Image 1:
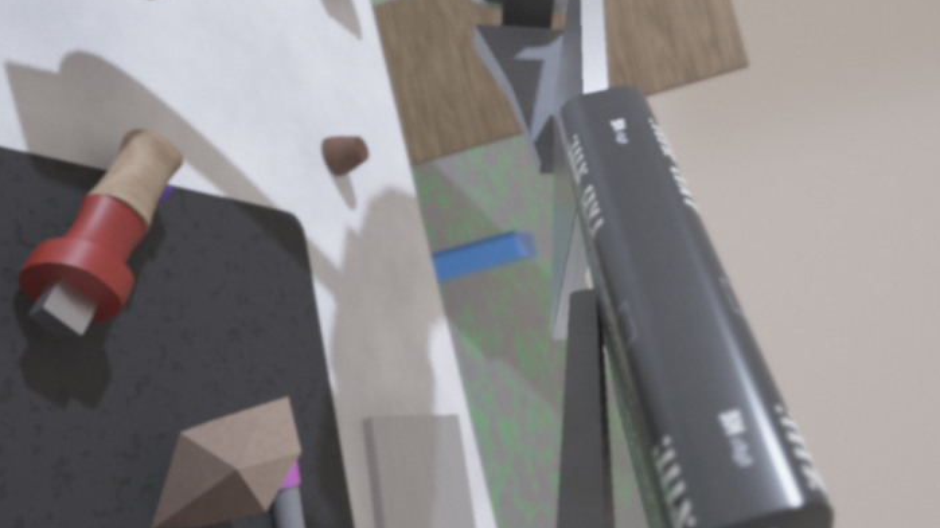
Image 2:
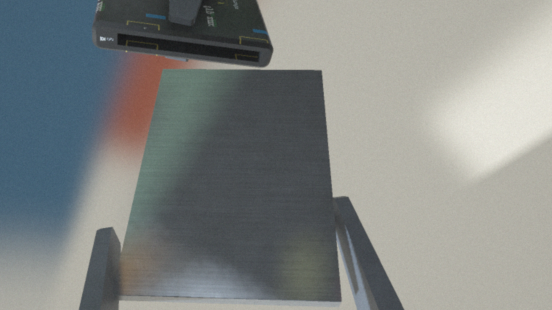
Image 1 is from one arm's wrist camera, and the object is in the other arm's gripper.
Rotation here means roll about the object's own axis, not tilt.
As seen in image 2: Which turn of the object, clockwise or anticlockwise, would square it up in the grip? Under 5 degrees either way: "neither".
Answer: neither
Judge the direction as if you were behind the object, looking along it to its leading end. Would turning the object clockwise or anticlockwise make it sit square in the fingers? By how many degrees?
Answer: clockwise, 1 degree
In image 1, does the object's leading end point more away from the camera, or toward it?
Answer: toward
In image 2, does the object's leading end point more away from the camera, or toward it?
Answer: away
